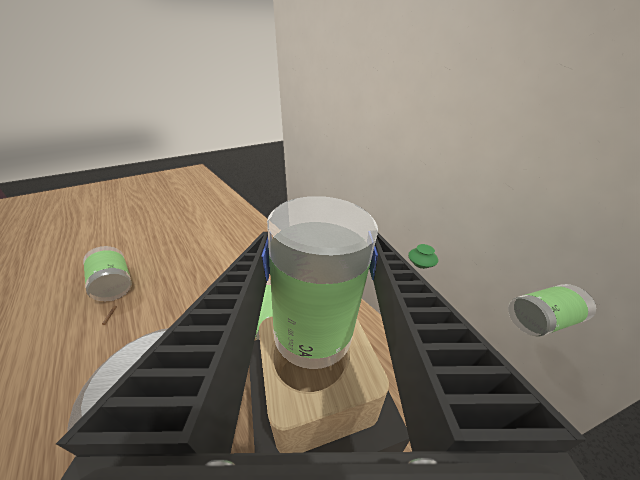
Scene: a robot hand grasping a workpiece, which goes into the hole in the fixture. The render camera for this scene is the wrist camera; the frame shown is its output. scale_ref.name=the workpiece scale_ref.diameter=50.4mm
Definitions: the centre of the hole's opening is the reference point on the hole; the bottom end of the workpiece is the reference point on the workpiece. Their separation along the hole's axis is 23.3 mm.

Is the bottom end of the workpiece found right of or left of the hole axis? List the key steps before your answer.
Bottom at (313, 331), hole at (310, 351)
Gap along the axis ≈ 23.3 mm
Pushed straight in, it lands at (313, 352)
Its miss has a component of 2.9 px right
Scale that way ≈ 1.41 px/mm
Offset = 2.9 / 1.41 = 2.1 mm
Answer: Right
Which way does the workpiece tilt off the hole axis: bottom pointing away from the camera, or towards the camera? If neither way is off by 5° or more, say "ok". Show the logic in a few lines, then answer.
Bottom at (313, 331)
50 mm back along its center line: (318, 275)
If it were straight, that would be at (312, 274)
The difference has a component of 0.2 px towards the camera
At about 1.27 px/mm, that's 0.2 / 1.27 = 0.2 mm
Its top leans asin(0.2 / 50) = 0° that way
Answer: ok
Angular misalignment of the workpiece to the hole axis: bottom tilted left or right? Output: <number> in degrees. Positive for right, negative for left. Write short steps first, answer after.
Bottom at (313, 331)
50 mm back along its center line: (318, 275)
If it were straight, that would be at (312, 274)
The difference has a component of 5.9 px right
At about 1.86 px/mm, that's 5.9 / 1.86 = 3.2 mm
Its top leans asin(3.2 / 50) = 4° that way, so its bottom points left
Answer: -4
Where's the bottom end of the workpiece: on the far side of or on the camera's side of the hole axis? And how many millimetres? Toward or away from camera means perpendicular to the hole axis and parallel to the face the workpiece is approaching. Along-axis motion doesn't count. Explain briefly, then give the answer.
Bottom at (313, 331), hole at (310, 351)
Gap along the axis ≈ 23.3 mm
Pushed straight in, it lands at (313, 352)
Its miss has a component of 1.3 px towards the camera
Scale that way ≈ 1.33 px/mm
Offset = 1.3 / 1.33 = 1.0 mm
Answer: Camera's side, 1.0 mm
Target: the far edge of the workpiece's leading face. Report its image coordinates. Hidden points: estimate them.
(312, 304)
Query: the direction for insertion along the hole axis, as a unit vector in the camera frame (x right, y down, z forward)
[-0.01, 0.83, 0.56]
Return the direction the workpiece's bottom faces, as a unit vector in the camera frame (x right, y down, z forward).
[-0.07, 0.82, 0.56]
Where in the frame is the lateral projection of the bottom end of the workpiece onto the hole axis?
(309, 330)
